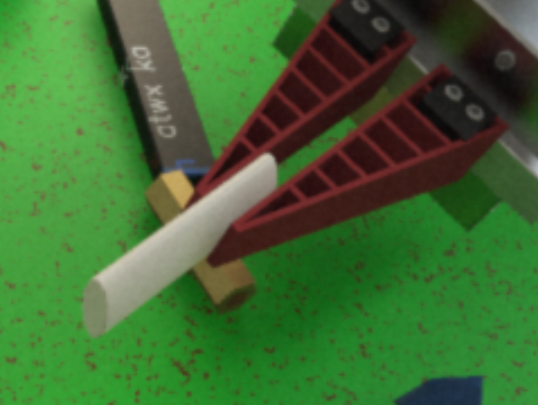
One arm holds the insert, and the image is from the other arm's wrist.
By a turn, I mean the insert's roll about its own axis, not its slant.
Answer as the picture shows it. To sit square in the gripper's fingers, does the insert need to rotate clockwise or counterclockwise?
clockwise

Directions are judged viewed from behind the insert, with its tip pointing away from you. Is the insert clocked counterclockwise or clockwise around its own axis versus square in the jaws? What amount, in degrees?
clockwise, 19 degrees

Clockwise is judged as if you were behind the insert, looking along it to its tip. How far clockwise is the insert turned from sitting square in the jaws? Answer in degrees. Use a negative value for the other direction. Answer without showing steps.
19
